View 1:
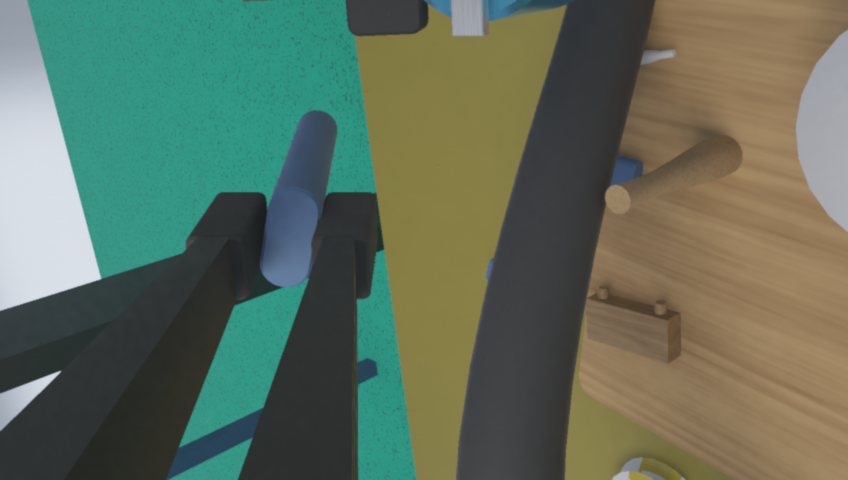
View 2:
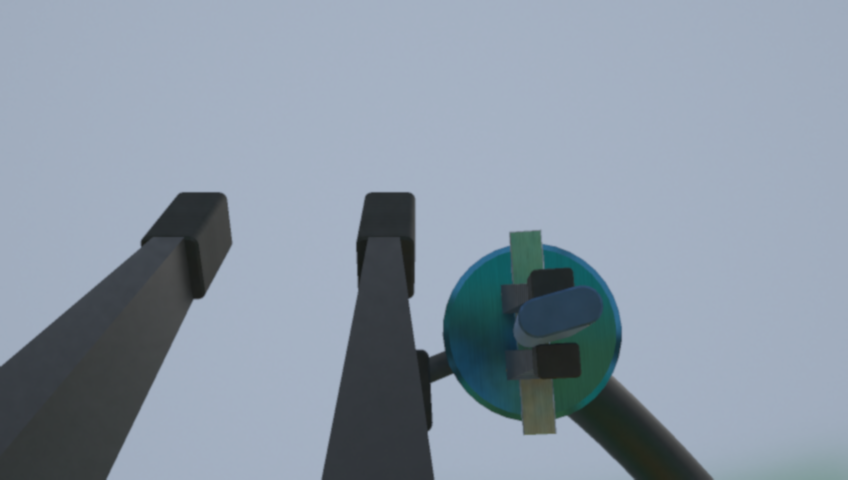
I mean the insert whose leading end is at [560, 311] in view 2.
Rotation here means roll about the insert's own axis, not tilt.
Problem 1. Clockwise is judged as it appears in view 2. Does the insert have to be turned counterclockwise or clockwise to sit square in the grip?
Clockwise
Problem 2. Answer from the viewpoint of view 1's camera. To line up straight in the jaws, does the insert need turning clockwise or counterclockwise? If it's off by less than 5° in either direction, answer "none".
Counterclockwise
